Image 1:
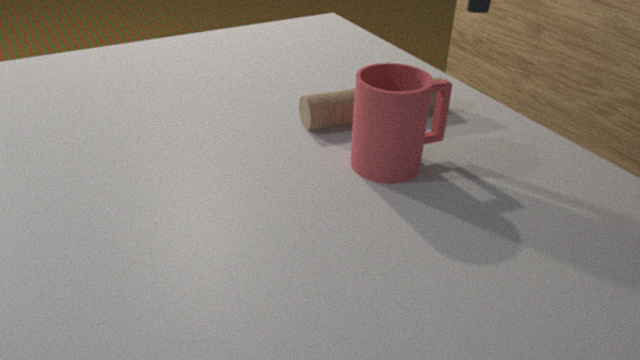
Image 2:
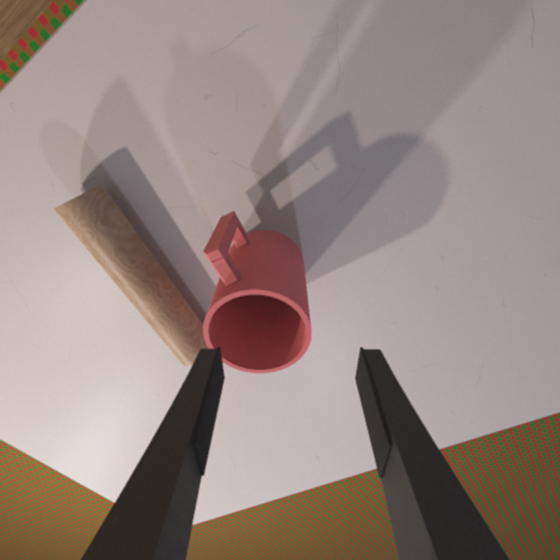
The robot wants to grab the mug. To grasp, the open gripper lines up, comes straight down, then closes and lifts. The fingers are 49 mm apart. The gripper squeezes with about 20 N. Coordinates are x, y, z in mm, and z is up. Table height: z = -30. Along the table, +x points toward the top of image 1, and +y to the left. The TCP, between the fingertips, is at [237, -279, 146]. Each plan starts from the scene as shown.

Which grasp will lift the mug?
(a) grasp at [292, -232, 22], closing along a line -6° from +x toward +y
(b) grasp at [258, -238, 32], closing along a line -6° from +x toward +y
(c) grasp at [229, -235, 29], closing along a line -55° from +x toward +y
(a)

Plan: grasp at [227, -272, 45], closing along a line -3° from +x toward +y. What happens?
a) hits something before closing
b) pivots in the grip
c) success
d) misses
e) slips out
d

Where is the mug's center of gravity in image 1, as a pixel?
[394, 127]

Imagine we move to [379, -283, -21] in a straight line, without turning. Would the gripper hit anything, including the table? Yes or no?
Yes
